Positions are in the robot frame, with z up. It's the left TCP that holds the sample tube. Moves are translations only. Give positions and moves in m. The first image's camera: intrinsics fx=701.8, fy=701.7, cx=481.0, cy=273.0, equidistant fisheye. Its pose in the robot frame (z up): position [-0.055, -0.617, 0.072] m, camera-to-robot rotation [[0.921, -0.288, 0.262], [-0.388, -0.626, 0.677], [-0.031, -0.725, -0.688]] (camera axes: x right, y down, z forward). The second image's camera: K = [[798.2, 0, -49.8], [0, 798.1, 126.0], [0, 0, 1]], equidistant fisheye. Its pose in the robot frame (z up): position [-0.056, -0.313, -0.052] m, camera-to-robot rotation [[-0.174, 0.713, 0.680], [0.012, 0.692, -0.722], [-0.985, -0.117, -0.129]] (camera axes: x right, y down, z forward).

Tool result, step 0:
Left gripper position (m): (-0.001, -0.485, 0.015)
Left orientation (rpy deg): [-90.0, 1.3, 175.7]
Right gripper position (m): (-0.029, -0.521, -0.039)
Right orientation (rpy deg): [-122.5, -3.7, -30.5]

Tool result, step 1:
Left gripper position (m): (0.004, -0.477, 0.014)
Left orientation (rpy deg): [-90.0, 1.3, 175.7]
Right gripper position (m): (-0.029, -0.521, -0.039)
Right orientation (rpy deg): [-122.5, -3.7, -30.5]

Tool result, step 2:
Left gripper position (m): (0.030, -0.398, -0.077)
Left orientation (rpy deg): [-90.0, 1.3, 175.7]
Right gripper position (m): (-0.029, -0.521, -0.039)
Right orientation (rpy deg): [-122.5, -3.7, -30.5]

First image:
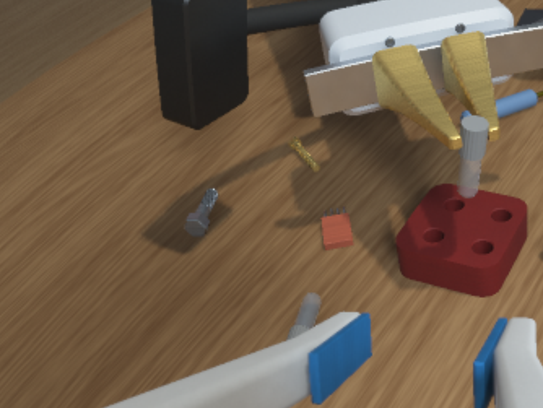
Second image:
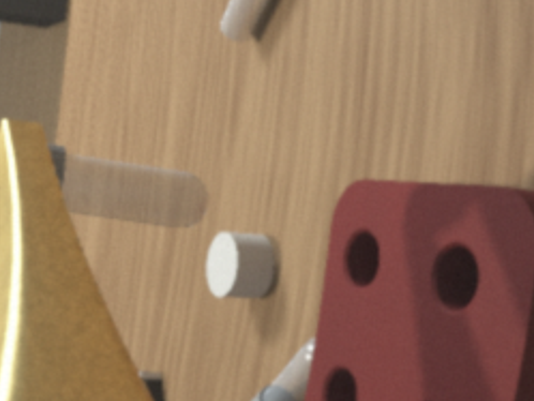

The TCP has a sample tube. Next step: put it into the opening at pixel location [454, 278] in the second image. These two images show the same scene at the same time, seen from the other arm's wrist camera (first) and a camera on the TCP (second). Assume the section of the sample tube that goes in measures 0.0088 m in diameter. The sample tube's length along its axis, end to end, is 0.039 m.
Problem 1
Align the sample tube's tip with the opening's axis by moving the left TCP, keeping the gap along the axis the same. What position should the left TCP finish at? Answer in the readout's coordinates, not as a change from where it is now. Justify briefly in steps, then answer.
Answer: Now at (0.030, -0.398, -0.077)
Move by (-0.011, 0.021, 0.000)
x: 0.030 - 0.011 = 0.019
y: -0.398 + 0.021 = -0.377
z: -0.077 + 0.000 = -0.077
So: (0.019, -0.377, -0.077)
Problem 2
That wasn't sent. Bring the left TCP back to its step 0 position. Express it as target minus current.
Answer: (-0.031, -0.087, 0.092)
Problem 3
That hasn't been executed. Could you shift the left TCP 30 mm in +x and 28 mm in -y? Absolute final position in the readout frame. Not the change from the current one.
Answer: (0.060, -0.426, -0.077)
